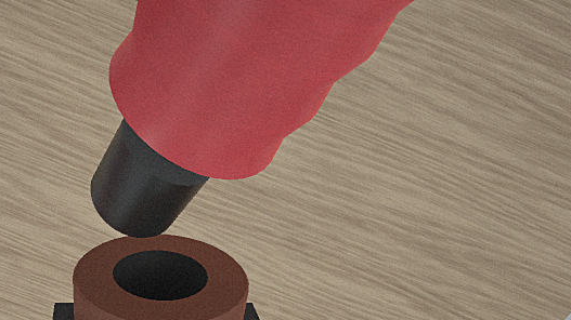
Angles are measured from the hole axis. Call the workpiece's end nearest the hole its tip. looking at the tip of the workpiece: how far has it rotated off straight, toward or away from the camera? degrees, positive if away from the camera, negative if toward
+25°

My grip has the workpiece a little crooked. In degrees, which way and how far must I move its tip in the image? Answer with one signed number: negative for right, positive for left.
-23°

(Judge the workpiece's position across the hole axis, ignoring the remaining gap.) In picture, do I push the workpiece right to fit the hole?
Yes

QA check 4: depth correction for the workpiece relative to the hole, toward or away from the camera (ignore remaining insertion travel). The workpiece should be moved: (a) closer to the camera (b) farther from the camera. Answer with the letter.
b

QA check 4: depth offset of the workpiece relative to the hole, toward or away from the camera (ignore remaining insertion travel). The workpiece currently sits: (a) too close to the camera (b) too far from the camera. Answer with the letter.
a

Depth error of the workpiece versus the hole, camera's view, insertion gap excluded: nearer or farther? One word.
nearer
